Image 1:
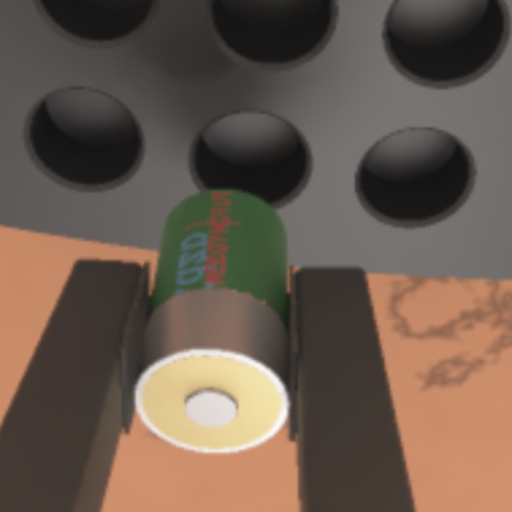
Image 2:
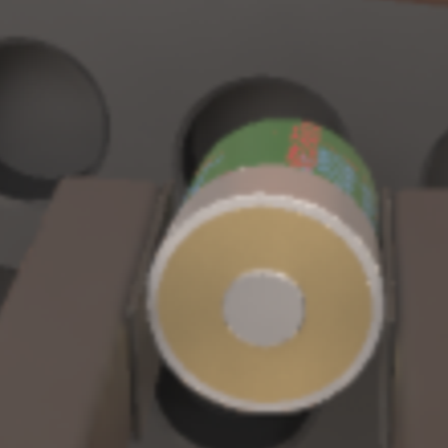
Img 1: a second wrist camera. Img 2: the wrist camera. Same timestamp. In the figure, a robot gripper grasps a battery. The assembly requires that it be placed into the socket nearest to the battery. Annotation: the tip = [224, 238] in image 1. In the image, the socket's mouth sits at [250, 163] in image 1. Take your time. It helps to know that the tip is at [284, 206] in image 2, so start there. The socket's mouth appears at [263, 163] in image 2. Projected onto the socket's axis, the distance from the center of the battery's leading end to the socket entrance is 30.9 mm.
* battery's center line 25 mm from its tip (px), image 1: [218, 313]
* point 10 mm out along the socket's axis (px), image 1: [249, 186]
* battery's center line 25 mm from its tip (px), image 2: [275, 250]
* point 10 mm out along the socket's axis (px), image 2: [259, 176]
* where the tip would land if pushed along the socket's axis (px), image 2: [292, 164]
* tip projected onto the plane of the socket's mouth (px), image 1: [230, 163]

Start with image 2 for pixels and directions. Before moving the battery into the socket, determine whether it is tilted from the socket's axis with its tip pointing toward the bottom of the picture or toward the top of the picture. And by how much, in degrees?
0 degrees
